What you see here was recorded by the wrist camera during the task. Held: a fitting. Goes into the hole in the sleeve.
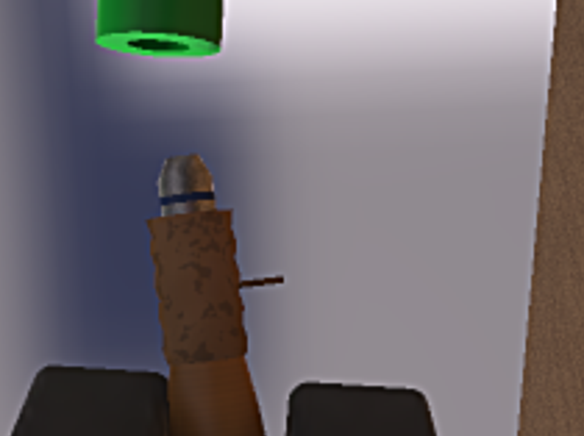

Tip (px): (182, 157)
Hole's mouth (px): (158, 45)
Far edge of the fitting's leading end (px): (181, 158)
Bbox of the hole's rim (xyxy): [127, 39, 189, 51]
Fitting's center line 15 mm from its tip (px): (202, 320)
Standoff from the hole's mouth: 10 mm
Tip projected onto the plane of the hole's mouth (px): (189, 44)
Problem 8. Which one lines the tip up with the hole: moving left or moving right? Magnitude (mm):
3 mm left
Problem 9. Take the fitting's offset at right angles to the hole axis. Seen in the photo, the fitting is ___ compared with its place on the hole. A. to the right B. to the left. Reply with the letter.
A
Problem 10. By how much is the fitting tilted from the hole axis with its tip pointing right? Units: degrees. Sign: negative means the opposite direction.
-11
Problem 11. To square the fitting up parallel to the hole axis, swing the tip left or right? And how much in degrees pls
11° right
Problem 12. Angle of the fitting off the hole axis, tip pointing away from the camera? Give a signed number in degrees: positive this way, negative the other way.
-1
